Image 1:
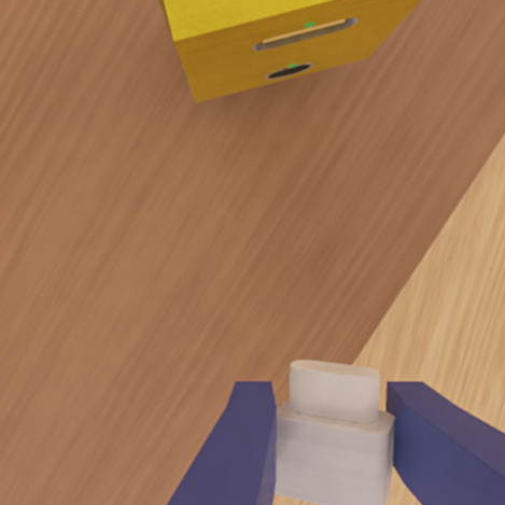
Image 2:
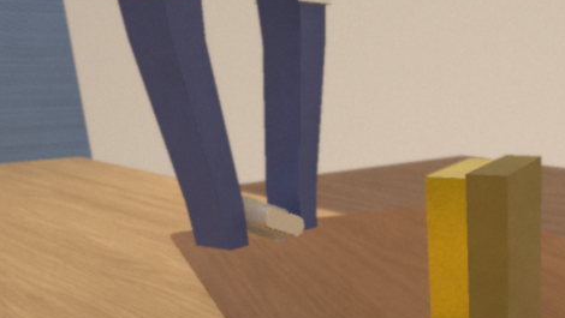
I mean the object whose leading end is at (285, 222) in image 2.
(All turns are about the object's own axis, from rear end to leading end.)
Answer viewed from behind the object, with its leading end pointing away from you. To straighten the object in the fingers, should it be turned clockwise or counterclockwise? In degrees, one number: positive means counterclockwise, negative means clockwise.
-24

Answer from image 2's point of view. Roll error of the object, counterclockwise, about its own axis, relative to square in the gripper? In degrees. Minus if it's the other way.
-24

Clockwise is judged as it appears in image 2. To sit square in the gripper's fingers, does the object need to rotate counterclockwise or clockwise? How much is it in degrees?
counterclockwise, 24°

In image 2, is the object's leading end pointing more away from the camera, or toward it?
toward
